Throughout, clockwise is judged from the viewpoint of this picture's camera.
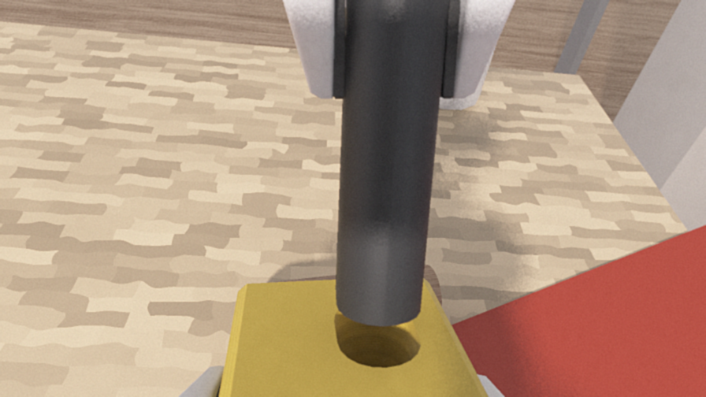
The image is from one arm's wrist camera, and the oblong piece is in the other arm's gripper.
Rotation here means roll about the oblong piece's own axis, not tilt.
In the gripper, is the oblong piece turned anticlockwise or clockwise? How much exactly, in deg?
4° clockwise
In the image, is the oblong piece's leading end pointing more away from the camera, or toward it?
away
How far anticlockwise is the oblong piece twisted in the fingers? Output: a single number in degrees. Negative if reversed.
-4
